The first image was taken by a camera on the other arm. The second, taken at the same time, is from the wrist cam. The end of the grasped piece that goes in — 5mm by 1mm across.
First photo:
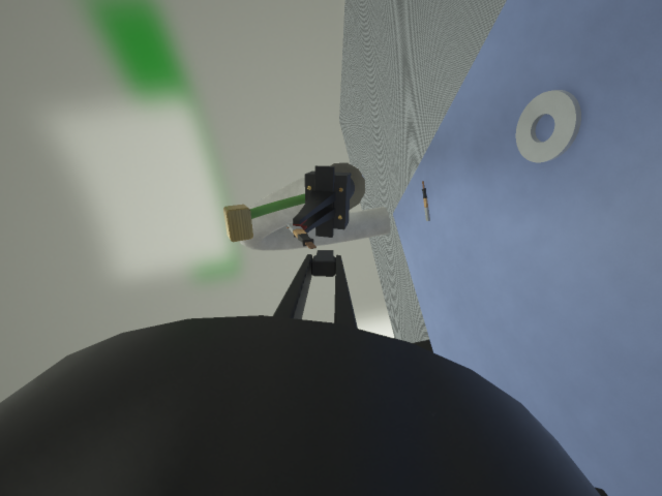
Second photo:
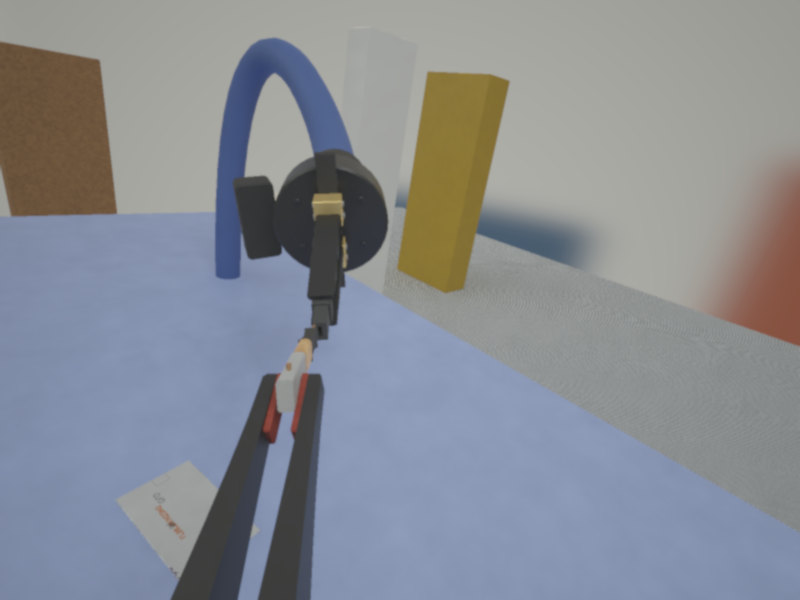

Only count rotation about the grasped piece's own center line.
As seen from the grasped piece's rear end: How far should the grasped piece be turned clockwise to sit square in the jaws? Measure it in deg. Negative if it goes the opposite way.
+1.1
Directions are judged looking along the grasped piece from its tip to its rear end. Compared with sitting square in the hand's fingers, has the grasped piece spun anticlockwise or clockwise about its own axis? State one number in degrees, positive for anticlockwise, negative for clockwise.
-1.1
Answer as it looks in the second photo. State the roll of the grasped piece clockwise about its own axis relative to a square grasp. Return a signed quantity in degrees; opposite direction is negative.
-1.1
